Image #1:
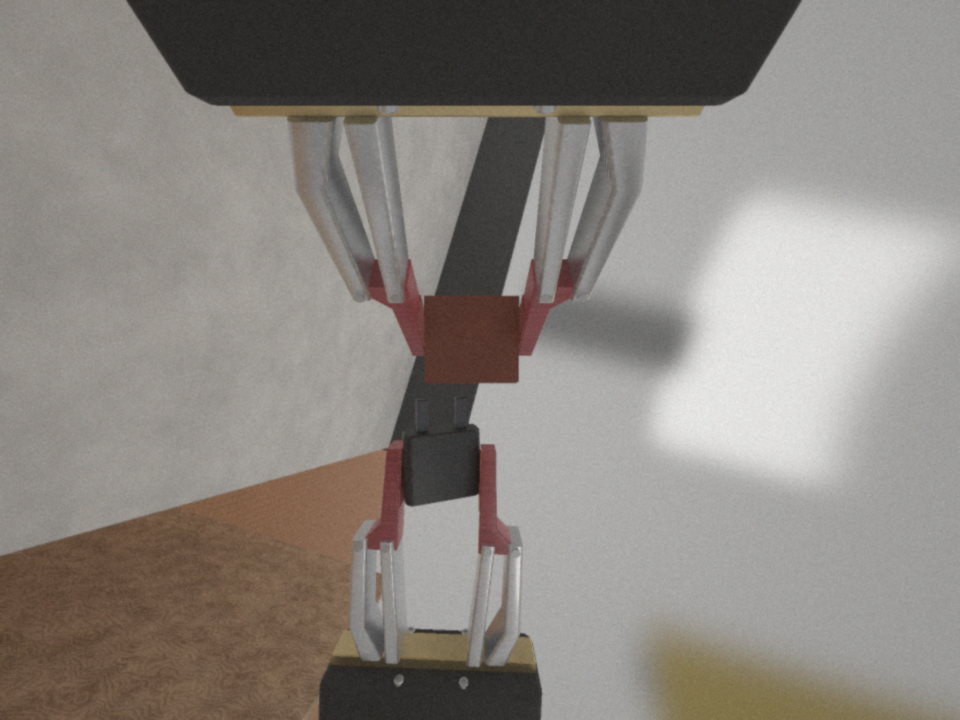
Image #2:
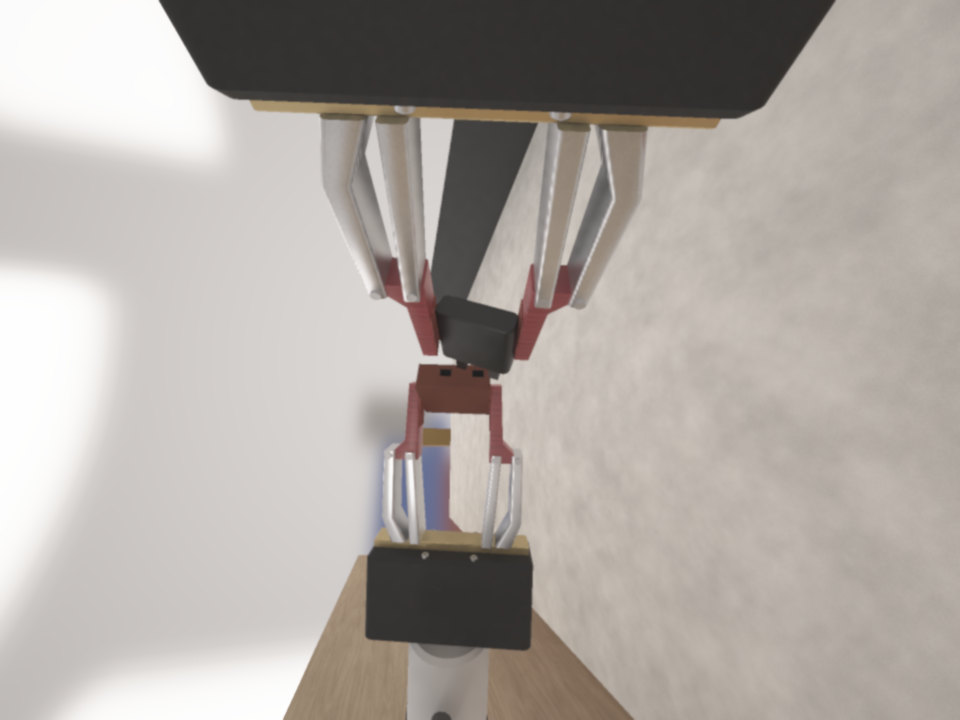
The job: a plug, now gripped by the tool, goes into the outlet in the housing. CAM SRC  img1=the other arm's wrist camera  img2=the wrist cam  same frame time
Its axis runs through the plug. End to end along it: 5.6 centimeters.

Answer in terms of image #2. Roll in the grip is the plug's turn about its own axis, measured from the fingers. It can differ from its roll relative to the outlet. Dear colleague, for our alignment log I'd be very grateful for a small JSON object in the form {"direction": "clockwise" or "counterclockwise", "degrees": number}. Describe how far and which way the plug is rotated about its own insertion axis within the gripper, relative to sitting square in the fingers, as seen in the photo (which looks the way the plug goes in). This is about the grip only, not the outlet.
{"direction": "clockwise", "degrees": 19}
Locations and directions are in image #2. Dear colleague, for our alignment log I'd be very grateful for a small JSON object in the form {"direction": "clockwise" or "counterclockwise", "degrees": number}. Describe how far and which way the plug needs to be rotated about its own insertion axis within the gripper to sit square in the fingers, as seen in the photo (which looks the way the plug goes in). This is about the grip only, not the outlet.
{"direction": "counterclockwise", "degrees": 19}
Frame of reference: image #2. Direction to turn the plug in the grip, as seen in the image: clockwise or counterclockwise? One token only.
counterclockwise
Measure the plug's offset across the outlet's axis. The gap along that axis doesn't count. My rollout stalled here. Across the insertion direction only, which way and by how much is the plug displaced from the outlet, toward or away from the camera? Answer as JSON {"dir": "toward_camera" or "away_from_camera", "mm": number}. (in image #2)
{"dir": "toward_camera", "mm": 5}
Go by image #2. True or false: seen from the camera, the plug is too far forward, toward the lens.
True
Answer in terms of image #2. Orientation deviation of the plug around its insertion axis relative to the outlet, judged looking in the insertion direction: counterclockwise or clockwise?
clockwise
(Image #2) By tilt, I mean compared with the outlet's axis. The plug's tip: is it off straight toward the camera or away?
Toward, by 3°.
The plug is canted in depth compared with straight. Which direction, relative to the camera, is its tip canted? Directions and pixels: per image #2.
Toward the camera
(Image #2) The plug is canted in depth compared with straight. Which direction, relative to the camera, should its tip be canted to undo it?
Away from the camera
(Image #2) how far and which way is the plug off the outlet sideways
11 mm right
